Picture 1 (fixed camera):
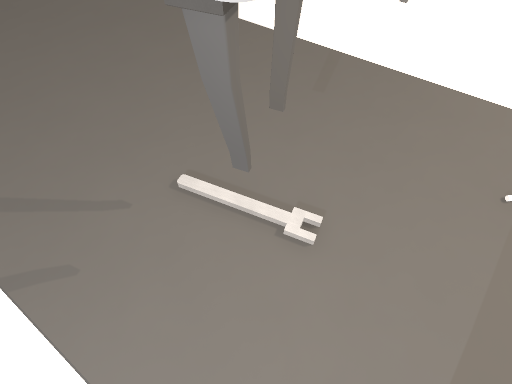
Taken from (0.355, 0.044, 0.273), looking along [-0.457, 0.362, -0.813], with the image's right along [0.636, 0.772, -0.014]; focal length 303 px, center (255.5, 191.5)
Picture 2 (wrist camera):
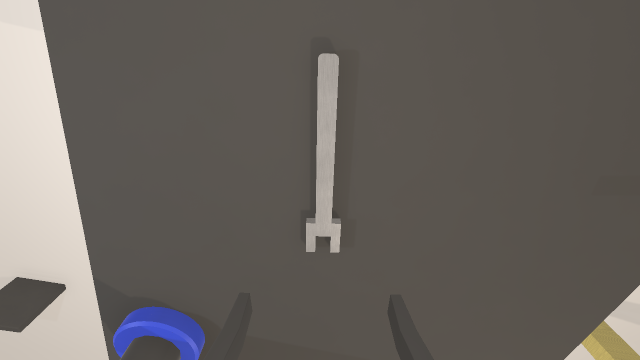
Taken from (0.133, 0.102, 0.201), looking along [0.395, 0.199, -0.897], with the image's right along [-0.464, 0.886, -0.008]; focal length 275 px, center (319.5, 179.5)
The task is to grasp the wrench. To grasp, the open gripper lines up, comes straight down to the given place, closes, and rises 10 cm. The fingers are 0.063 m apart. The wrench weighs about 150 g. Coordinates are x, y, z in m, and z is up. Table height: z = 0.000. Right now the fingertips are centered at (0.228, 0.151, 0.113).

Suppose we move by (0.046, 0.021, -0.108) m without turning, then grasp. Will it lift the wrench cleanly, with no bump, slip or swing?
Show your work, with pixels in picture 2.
Open fingertips: (282, 240) and (353, 240)
Their height above the table: 0.005 m
Way in: clear.
The fingers overlap it by 0.003 m from their tips.
Width at the pads: 0.029 m
Once gripped, the pads press on it head-on.
Weight: about 150 g
Center of mass: (324, 176), 0.063 m horizontally from the middle of where it's gripped
The pads can hold that.
Answer: Yes.
